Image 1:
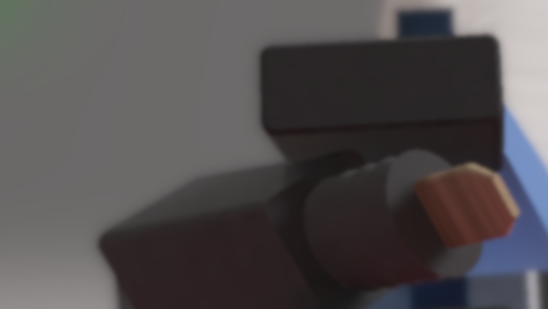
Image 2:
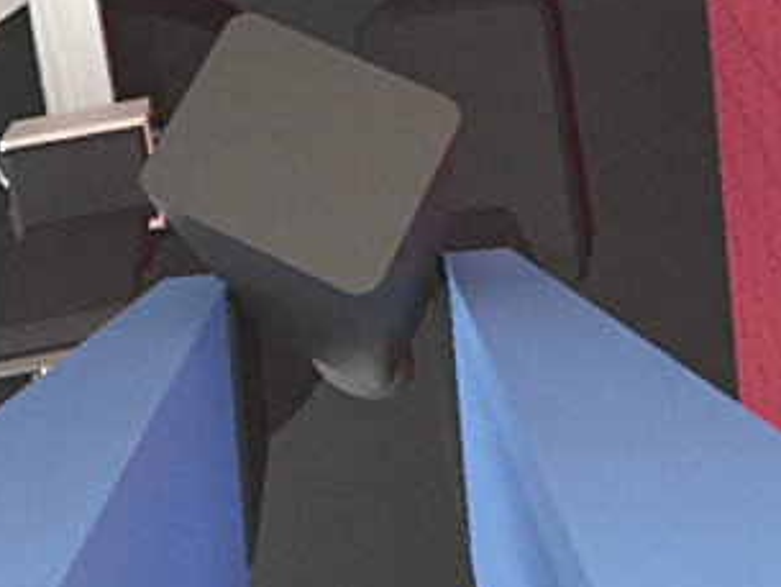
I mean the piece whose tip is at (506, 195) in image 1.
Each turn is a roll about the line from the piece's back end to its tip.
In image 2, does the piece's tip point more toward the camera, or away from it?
Away
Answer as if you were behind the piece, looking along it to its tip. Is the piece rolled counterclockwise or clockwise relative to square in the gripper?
Clockwise
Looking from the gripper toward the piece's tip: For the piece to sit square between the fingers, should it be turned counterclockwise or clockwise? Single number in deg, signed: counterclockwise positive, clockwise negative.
31
